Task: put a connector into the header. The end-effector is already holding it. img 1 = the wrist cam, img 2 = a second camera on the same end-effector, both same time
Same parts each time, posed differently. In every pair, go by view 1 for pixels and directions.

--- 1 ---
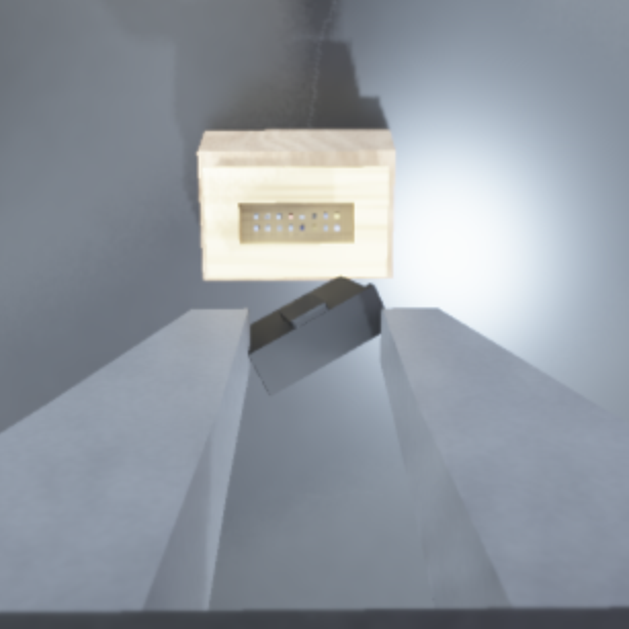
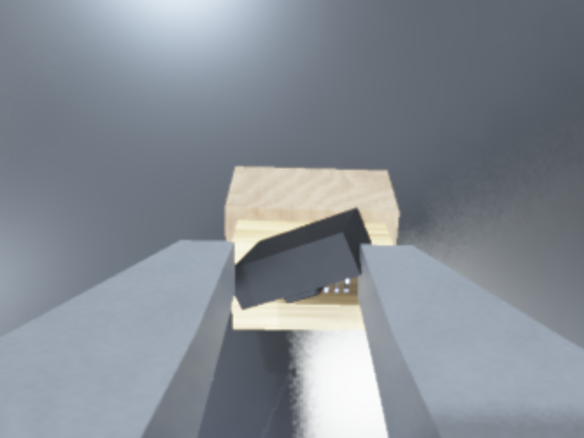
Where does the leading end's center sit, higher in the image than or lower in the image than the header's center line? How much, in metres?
Lower, 0.0142 m
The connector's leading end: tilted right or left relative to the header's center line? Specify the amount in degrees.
Left, 15.9 degrees
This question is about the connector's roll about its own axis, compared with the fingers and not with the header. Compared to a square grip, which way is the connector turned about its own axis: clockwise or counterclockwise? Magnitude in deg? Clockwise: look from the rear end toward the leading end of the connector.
Counterclockwise, 25.6 degrees
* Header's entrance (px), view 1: (296, 223)
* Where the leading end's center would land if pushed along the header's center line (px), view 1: (298, 306)

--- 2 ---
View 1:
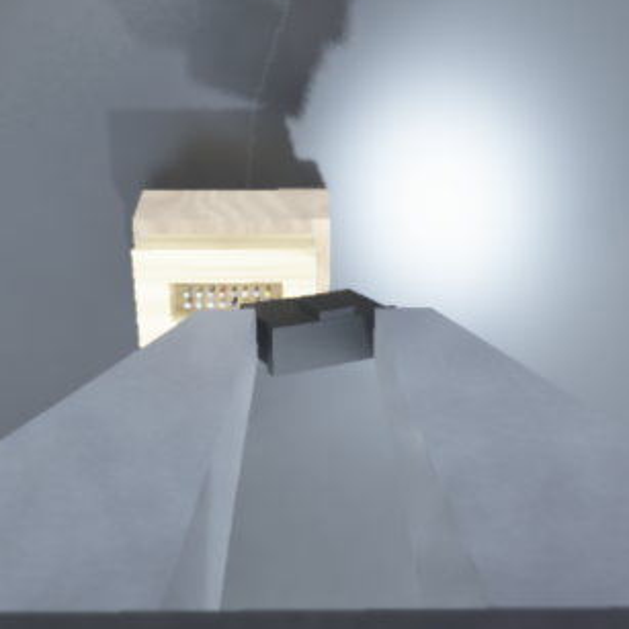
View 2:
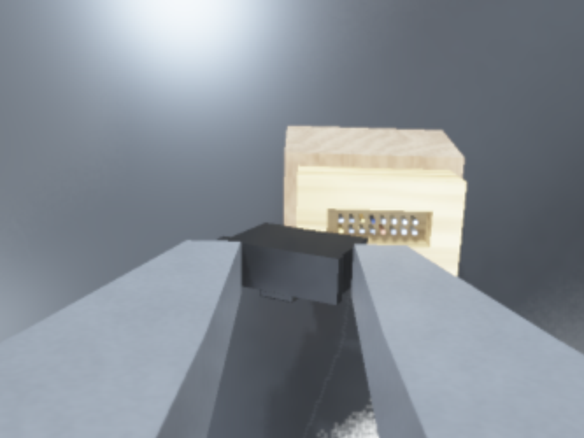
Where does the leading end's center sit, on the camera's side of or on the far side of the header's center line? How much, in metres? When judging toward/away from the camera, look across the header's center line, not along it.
Camera's side, 0.0036 m
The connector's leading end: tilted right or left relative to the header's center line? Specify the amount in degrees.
Left, 25.7 degrees
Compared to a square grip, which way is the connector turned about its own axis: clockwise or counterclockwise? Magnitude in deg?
0.0 degrees
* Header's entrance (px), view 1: (226, 302)
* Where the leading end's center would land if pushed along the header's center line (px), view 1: (296, 296)

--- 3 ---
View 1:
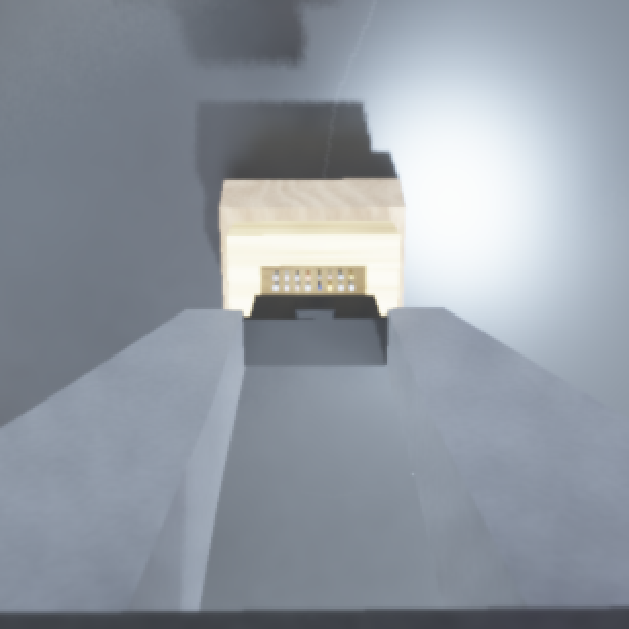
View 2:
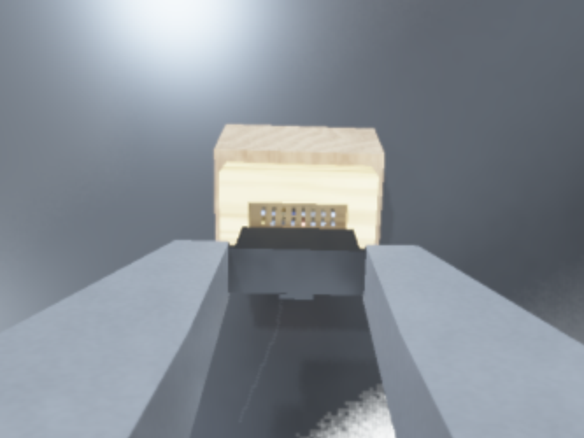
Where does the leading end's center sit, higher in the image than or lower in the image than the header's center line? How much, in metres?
0.0000 m
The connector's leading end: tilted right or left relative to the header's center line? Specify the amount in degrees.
0.0 degrees
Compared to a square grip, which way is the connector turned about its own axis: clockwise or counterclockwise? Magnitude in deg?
0.0 degrees
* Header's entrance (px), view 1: (313, 284)
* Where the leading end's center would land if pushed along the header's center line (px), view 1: (313, 284)

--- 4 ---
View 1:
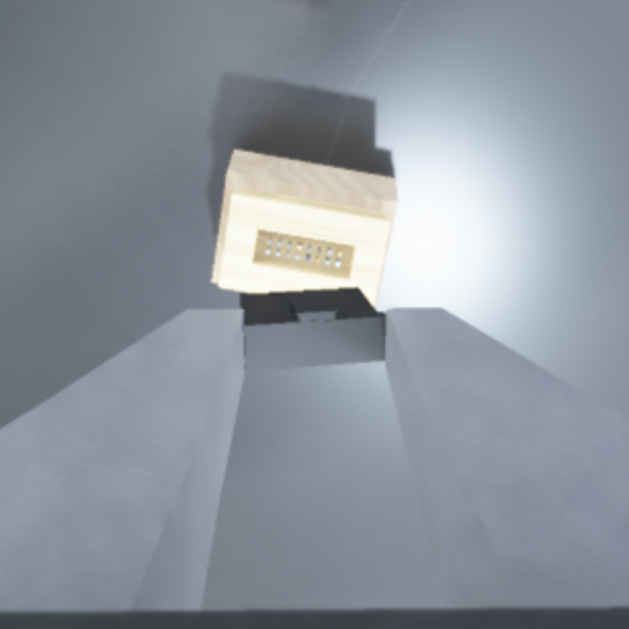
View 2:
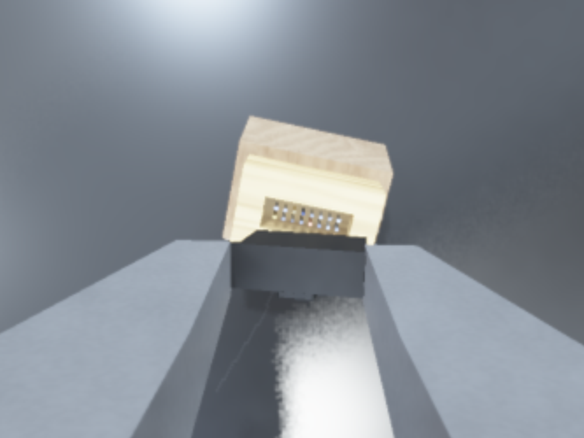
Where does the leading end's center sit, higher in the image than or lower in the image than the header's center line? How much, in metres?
Lower, 0.0030 m
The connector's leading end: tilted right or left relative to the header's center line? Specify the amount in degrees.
Left, 10.0 degrees
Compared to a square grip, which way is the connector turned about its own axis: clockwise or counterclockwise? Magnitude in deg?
Clockwise, 0.6 degrees
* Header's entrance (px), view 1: (303, 254)
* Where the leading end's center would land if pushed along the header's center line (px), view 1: (300, 269)

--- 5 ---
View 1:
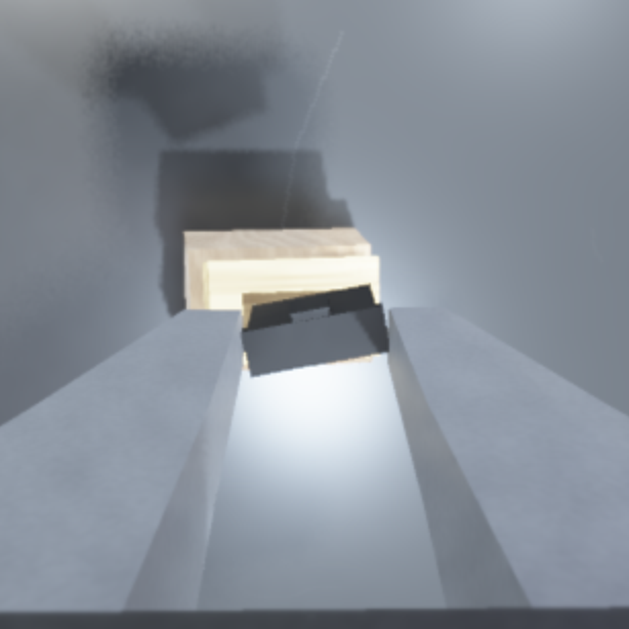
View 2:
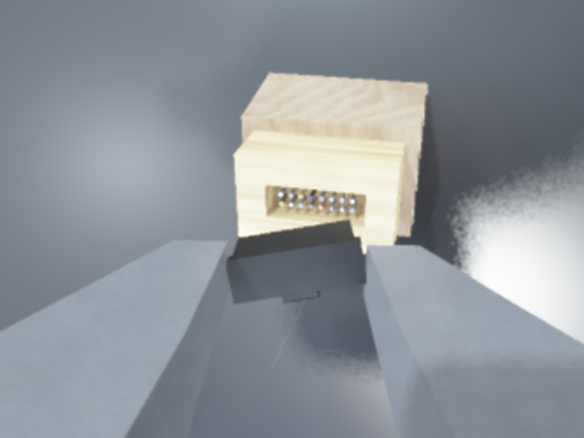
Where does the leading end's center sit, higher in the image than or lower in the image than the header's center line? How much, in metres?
Higher, 0.0002 m
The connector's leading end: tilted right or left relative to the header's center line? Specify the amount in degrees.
Right, 11.9 degrees
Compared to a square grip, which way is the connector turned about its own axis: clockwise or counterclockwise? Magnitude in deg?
Counterclockwise, 10.8 degrees
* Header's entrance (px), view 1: (296, 310)
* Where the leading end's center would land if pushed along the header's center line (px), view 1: (296, 309)
